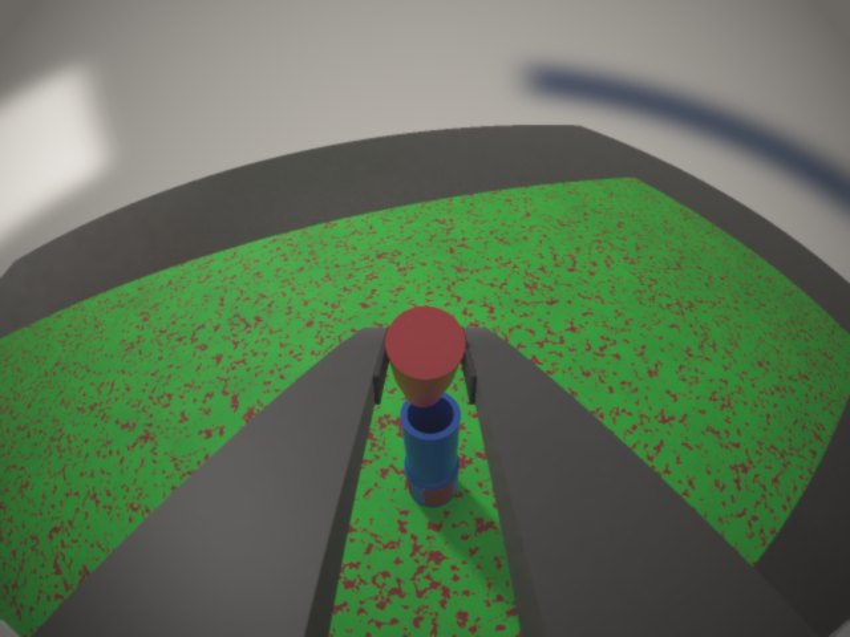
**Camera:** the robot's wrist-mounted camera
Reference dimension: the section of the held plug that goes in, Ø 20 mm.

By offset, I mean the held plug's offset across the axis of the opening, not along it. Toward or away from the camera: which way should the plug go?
Away from the camera
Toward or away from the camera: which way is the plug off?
Toward the camera
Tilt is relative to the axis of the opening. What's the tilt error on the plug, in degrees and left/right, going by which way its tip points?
1.9° left
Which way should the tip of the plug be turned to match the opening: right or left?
Right
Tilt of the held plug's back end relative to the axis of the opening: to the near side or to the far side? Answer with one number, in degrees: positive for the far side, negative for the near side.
-21.5
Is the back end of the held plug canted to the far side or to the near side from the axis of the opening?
near side
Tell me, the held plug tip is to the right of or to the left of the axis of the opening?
left
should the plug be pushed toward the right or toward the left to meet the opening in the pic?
toward the right
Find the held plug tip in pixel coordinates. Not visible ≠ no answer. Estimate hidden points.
(423, 387)
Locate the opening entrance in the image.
(430, 413)
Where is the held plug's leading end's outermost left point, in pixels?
(403, 388)
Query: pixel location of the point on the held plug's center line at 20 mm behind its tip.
(423, 370)
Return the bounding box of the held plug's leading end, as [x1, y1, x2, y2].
[403, 369, 442, 407]
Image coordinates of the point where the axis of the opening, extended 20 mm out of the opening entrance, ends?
(429, 385)
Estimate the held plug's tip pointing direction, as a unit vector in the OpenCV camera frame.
[-0.02, 0.45, 0.89]
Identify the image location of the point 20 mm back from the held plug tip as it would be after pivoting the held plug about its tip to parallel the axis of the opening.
(421, 351)
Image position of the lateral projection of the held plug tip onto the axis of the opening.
(429, 379)
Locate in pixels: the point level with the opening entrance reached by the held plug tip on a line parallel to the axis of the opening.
(424, 421)
